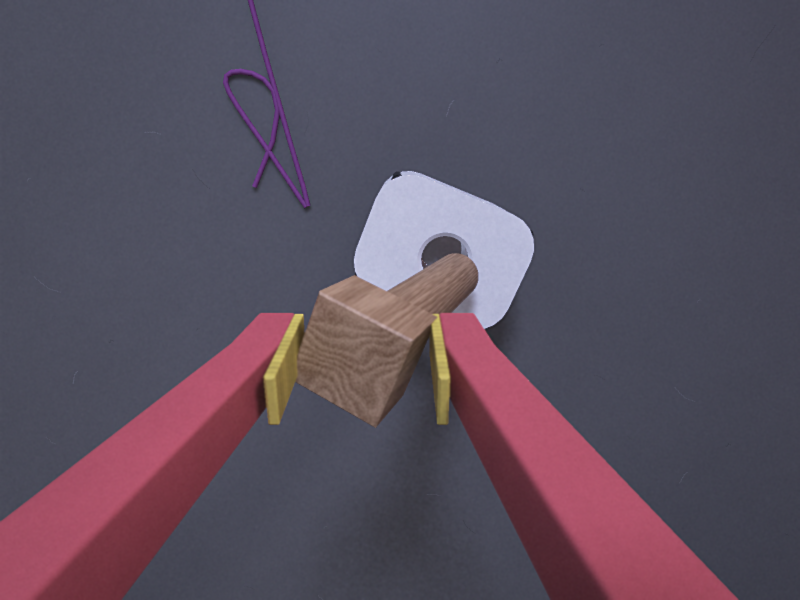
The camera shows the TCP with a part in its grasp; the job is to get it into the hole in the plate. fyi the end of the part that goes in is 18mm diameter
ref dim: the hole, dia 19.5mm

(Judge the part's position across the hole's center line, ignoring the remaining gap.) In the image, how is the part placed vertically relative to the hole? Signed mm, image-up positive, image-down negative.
-4 mm
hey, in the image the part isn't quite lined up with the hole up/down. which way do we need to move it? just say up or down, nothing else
up
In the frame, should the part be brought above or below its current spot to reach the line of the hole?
Above
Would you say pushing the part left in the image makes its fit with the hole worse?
No
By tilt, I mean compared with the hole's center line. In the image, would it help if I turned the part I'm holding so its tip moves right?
No
